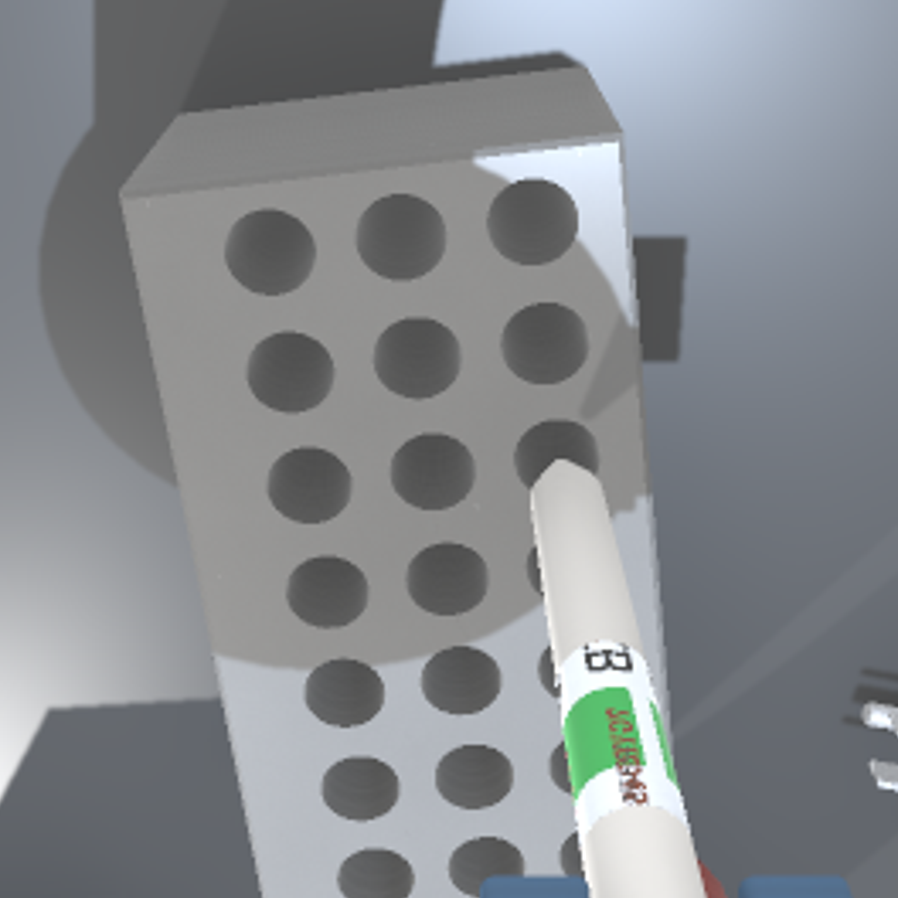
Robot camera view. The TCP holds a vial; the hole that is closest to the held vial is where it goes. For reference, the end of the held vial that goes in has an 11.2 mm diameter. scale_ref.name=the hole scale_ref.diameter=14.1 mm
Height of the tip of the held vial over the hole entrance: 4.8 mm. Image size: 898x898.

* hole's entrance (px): x=557, y=458
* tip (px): x=560, y=466
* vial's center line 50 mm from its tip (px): x=599, y=663
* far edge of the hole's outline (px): x=564, y=496
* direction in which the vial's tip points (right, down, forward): [-0.01, -0.31, 0.95]
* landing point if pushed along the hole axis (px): x=557, y=452
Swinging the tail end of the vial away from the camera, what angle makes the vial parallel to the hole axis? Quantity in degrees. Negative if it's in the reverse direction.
0
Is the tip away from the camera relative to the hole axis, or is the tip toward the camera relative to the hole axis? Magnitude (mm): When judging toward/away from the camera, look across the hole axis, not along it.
toward, 1.1 mm
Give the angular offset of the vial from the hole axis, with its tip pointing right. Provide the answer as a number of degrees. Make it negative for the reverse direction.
0
